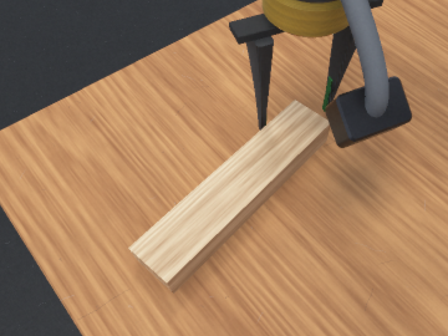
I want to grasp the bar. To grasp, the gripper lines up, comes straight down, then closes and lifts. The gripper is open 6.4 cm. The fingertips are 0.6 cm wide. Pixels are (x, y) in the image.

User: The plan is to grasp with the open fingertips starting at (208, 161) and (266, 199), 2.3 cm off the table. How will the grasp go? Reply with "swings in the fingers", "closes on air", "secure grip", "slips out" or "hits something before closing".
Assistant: secure grip
